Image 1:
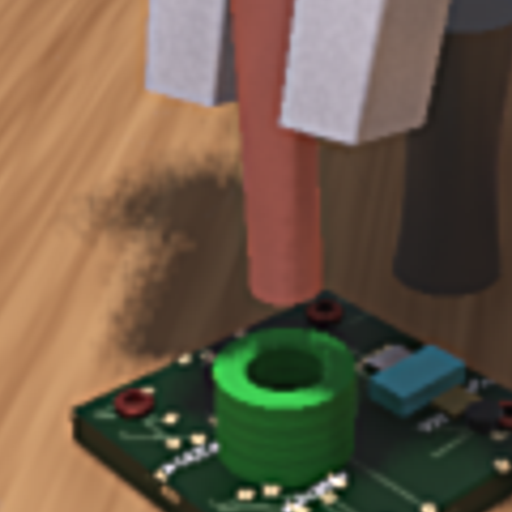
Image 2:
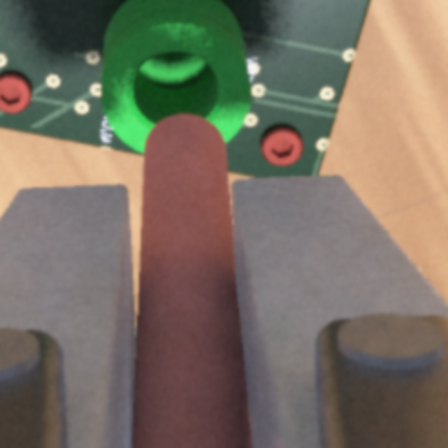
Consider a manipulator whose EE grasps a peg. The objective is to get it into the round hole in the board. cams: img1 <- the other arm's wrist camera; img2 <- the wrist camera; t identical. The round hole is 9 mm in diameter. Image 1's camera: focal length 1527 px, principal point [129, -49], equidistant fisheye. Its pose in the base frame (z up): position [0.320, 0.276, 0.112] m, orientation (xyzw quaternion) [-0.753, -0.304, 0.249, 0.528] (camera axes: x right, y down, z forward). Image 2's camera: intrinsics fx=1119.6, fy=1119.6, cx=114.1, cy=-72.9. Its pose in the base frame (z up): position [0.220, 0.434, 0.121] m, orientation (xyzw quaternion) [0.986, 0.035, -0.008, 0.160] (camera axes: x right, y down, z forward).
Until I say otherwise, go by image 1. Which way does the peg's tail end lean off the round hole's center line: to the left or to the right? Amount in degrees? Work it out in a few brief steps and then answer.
Tip at [286, 285]
30 mm back along its center line: [271, 25]
If it were straight, that would be at [283, 22]
The difference has a component of 11.5 px to the left
At about 10.19 px/mm, that's 11.5 / 10.19 = 1.1 mm
Its tail end leans asin(1.1 / 30) = 2° that way, so its tip points to the right
Answer: 2° left
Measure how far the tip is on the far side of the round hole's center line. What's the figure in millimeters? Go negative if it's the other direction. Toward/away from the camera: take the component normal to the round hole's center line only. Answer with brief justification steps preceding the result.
Image 1: tip at [286, 285], round hole at [285, 366]
Image 2: tip at [184, 150], round hole at [175, 92]
Let g be the gap along the axis, d the offset away from image 1's camera, and s the offset to the right in image 1
s ≈ 0.2 mm
In image 1 it looks 8.7 mm out along the axis: 0.83 g + 0.56 d = 8.7
In image 2 it looks 5.4 mm out along the axis: 0.45 g - 0.74 d - 0.49 s = 5.4
Solving: g = 11.0 mm, d = -0.7 mm
Answer: -0.7
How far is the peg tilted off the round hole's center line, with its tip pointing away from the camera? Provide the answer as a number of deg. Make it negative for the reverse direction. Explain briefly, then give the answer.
If it were straight, the peg would be seen about 59° from end-on
It's seen about 58° from end-on
Its tail end leans 59 - 58 = 1° nearer to the camera, so its tip points further from the camera
Answer: 1
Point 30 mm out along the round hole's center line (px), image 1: [282, 121]
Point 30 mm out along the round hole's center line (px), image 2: [185, 268]
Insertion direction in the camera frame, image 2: [0.03, -0.32, 0.95]
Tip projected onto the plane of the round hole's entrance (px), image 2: [181, 96]
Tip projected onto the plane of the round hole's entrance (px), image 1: [287, 370]
